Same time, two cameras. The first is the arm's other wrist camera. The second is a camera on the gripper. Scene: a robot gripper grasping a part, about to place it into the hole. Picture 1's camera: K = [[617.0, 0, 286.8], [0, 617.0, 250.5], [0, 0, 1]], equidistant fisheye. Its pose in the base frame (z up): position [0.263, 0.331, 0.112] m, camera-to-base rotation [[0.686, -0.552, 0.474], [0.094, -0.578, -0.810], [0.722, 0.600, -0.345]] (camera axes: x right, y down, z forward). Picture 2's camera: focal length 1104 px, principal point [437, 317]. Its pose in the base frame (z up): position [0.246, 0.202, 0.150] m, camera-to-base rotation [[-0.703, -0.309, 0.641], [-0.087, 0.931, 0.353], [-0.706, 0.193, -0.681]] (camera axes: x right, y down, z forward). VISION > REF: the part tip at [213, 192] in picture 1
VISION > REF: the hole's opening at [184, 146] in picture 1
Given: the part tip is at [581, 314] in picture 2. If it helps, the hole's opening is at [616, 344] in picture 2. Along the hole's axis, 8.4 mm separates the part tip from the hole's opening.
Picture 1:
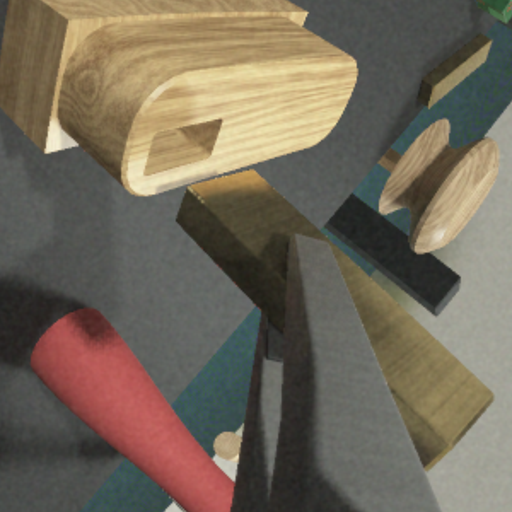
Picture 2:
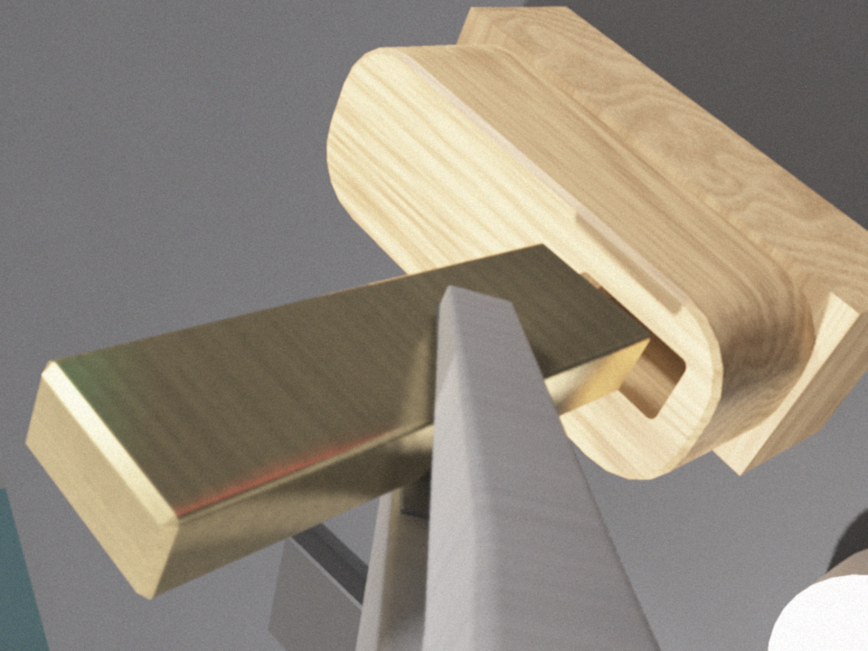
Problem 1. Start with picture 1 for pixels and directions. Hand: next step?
Tilt the part's tail end 3.9° up in the image, pivoting on its tip. Move the part 3.2 mm up in the image and 4.6 mm towards the camera. Then push it straight in.
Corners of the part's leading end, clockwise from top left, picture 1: [187, 185], [247, 170], [235, 198], [176, 216]
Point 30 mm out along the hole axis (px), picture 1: [303, 243]
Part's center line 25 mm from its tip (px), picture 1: [305, 282]
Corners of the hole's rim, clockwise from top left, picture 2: [582, 267], [690, 364], [652, 423], [550, 326]
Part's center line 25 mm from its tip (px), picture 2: [431, 365]
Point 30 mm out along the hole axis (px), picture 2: [436, 408]
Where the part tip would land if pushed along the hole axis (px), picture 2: [626, 301]
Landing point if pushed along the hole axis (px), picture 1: [183, 167]
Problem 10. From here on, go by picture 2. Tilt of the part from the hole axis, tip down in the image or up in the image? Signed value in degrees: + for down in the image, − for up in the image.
-1.0
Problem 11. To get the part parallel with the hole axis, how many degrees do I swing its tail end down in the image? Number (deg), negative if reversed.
-1.0
